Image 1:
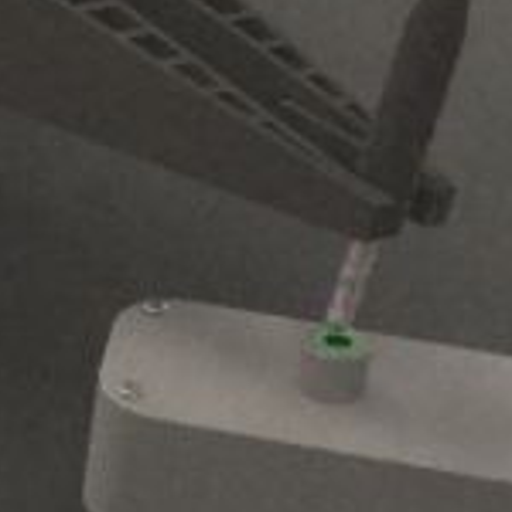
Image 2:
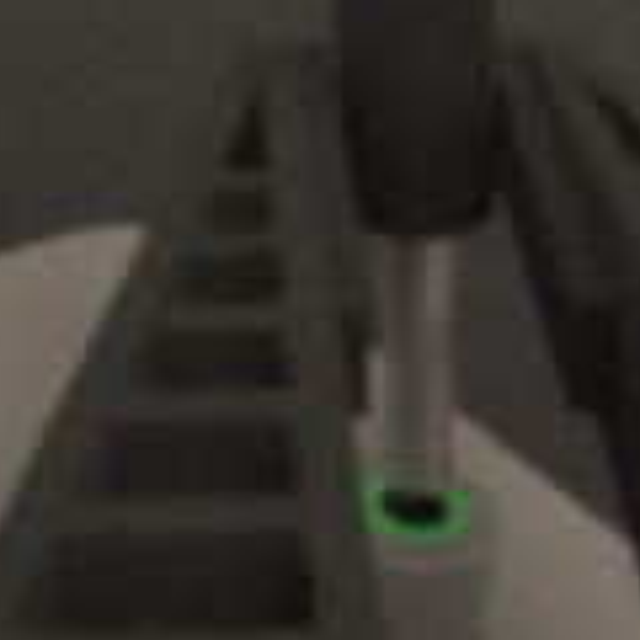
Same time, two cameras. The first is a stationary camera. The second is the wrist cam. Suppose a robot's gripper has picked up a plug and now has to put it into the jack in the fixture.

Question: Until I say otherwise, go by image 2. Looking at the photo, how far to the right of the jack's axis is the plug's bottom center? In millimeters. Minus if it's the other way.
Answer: 0
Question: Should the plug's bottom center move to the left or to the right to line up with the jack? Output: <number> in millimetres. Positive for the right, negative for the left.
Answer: 0
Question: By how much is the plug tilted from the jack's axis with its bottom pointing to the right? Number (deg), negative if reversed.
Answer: 8
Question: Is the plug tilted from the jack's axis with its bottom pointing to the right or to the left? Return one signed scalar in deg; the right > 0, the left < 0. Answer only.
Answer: 8
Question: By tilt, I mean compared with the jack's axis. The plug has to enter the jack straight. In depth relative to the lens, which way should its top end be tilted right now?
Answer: Toward the lens
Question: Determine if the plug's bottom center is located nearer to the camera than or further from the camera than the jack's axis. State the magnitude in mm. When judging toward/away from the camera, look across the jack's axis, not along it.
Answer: 1 mm nearer
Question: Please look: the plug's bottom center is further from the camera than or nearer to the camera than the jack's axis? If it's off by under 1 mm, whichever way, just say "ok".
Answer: ok
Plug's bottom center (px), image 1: (336, 327)
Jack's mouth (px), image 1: (337, 341)
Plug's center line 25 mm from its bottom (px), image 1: (385, 180)
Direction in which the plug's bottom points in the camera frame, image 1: [-0.22, 0.89, 0.40]
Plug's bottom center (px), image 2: (419, 483)
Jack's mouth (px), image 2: (414, 506)
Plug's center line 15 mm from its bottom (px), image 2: (417, 252)
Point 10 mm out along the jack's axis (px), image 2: (435, 362)
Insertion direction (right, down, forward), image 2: [-0.09, 0.93, 0.35]
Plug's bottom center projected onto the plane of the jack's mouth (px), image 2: (415, 512)
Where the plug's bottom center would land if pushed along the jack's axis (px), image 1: (334, 339)
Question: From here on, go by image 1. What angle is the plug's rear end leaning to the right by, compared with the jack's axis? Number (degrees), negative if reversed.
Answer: 8
